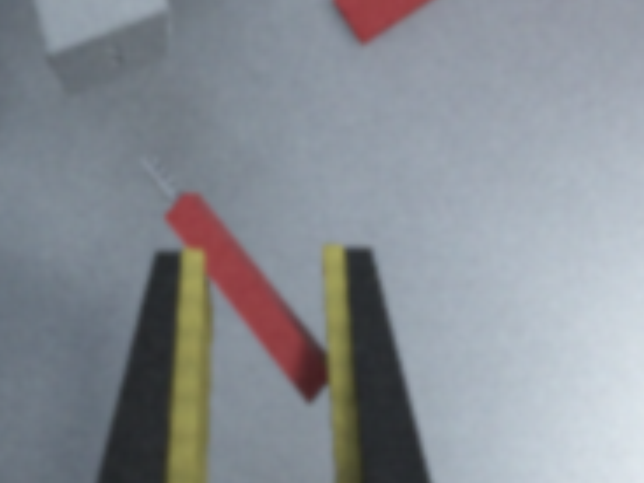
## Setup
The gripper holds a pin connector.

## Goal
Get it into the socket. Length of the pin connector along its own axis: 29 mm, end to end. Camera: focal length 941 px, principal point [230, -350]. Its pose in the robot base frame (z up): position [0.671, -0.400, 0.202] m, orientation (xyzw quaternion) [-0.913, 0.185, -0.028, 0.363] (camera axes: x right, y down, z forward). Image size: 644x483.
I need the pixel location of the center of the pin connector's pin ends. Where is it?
[147, 160]

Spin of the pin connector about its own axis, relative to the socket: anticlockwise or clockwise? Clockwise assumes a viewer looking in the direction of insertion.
Anticlockwise

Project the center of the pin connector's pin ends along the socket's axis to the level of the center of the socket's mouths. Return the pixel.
[116, 59]

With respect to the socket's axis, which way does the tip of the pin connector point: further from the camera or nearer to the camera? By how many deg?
0°

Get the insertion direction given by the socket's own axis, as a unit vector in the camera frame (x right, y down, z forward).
[-0.37, -0.75, 0.55]

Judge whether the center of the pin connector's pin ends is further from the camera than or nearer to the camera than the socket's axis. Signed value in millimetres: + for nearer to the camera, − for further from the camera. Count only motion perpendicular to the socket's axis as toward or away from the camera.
-1.4

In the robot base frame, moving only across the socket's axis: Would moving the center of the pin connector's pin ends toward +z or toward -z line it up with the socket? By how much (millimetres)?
+z, 1.4 mm

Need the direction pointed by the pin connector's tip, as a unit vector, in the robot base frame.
[-0.37, 0.92, 0.15]

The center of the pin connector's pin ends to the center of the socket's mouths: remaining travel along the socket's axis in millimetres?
12.3 mm

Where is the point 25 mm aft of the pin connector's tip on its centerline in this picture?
[295, 348]

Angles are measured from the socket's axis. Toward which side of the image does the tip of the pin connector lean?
Left

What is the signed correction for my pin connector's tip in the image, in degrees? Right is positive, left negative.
22°

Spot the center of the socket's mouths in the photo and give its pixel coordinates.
[115, 56]

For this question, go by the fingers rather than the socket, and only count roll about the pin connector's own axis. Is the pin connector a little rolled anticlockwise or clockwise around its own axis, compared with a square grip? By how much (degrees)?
Anticlockwise, 2°

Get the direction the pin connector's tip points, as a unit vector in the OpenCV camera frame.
[-0.68, -0.60, 0.42]

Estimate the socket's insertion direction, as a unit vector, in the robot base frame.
[0.00, 0.99, 0.13]

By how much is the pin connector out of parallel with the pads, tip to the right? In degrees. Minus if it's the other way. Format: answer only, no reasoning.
-42

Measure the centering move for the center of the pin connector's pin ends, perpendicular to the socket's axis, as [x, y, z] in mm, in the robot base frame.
[0.0, -0.2, 1.4]
